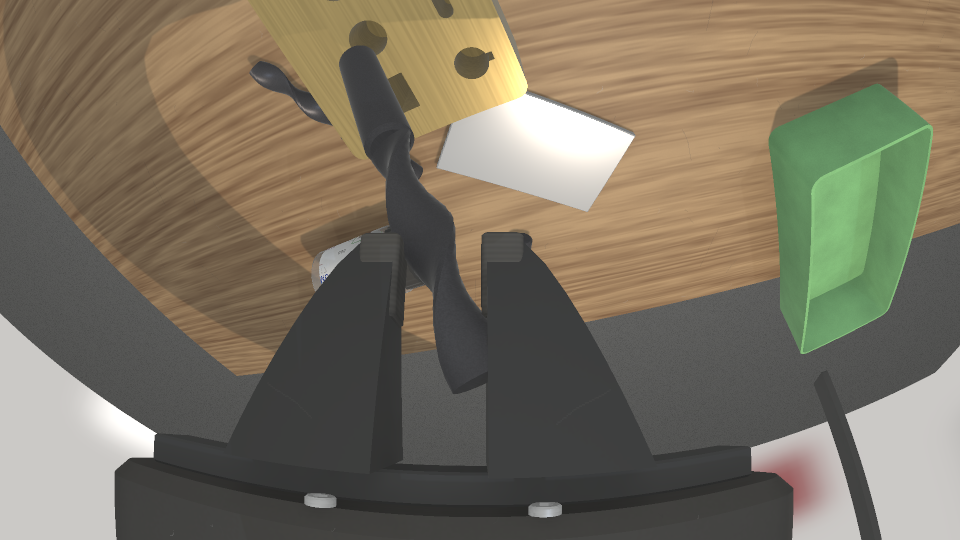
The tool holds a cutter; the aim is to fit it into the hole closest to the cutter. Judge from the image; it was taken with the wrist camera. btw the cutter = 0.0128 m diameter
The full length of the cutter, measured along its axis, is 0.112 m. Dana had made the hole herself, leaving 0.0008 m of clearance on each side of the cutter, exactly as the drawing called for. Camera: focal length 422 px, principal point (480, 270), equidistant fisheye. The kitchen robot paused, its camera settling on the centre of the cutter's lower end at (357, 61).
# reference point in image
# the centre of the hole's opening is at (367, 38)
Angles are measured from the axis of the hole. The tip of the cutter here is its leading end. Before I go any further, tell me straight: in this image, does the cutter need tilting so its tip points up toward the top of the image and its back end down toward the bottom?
No
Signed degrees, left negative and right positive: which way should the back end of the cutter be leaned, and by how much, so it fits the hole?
-22°
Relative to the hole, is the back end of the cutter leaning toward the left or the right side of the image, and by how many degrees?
Toward the right side, 22 degrees
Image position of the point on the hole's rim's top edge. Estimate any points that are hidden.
(365, 20)
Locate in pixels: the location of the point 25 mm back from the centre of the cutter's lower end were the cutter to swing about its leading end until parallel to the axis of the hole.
(336, 89)
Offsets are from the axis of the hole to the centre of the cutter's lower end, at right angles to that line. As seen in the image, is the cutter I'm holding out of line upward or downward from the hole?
downward
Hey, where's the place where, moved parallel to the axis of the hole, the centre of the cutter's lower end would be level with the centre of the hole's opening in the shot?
(368, 47)
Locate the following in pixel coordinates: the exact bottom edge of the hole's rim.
(370, 56)
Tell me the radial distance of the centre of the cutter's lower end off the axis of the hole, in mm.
3.2
